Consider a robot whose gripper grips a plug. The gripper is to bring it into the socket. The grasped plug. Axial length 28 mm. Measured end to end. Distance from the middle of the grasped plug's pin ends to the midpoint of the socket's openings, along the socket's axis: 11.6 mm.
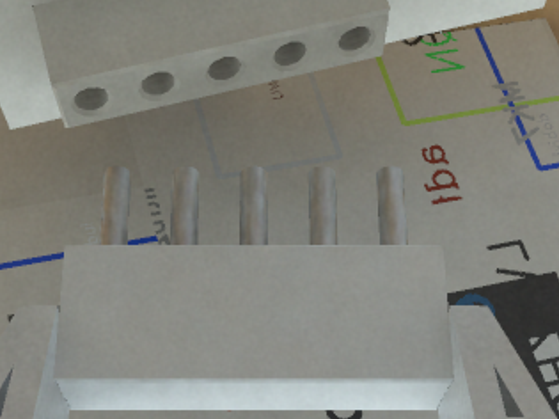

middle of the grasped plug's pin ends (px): (253, 173)
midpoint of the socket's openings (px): (225, 71)
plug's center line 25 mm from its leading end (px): (253, 370)
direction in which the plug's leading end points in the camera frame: [0.00, -0.93, 0.36]
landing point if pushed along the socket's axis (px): (228, 95)
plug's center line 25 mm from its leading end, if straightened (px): (313, 363)
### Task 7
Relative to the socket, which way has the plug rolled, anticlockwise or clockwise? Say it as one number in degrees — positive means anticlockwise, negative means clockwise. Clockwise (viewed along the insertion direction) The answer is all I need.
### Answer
-1
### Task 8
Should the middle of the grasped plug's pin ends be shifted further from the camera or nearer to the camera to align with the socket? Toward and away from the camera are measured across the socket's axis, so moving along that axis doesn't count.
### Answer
nearer
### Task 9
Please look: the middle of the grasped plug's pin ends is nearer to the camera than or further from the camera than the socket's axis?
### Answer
further
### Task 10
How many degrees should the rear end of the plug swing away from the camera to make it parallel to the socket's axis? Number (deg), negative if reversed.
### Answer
3
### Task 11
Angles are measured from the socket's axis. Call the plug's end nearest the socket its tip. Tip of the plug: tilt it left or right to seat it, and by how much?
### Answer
Left by 15°
